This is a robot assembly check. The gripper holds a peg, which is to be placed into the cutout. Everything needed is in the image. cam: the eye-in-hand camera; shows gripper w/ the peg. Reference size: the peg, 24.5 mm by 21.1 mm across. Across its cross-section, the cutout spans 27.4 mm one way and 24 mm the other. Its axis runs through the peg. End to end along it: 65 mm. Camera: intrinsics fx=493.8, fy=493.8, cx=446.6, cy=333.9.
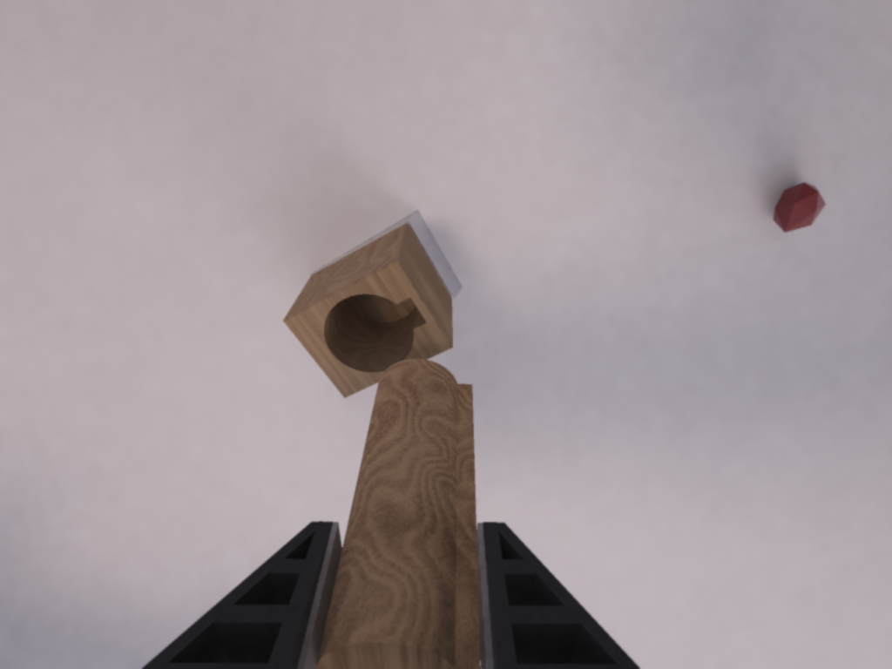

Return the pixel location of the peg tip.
(418, 391)
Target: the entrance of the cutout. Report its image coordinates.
(369, 335)
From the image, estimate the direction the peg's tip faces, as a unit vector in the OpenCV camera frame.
[0.02, -0.56, 0.83]
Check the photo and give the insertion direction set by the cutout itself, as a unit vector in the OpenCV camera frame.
[0.00, -0.49, 0.87]
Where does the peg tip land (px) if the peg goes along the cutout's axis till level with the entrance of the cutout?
(420, 369)
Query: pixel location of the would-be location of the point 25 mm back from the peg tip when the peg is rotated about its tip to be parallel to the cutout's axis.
(412, 459)
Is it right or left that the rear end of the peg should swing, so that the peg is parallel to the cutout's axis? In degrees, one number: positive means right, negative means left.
0
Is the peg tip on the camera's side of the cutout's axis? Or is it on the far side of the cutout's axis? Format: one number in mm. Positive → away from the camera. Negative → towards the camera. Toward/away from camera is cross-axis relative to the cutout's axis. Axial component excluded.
8.0
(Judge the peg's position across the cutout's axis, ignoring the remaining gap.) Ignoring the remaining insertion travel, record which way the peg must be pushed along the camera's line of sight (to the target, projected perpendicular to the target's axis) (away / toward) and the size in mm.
Toward, 8.0 mm
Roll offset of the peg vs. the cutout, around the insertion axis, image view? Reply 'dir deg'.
cw 29
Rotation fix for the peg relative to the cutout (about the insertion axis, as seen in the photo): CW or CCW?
CCW
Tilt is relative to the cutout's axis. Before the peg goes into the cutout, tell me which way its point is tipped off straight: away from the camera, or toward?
Toward
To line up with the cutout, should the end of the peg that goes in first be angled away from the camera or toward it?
away
